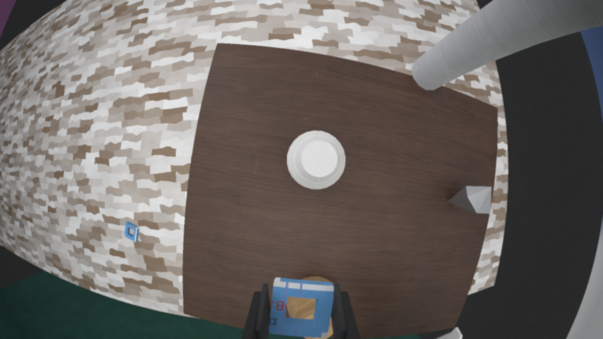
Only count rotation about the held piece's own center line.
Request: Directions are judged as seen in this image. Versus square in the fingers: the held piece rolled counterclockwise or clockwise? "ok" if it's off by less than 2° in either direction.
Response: clockwise
